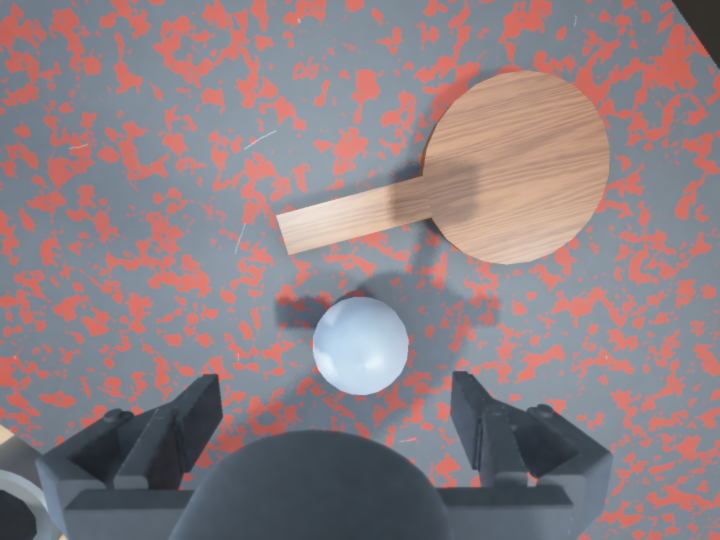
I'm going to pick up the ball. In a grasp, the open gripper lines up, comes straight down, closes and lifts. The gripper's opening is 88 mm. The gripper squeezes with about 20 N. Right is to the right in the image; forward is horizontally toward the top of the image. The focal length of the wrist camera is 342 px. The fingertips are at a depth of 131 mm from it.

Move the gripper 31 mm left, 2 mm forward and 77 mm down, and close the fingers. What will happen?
A finger hits the ball on the way in.

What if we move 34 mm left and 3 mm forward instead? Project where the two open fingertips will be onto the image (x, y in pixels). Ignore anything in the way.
(131, 389) and (362, 387)

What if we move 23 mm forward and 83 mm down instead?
(271, 283) and (417, 281)
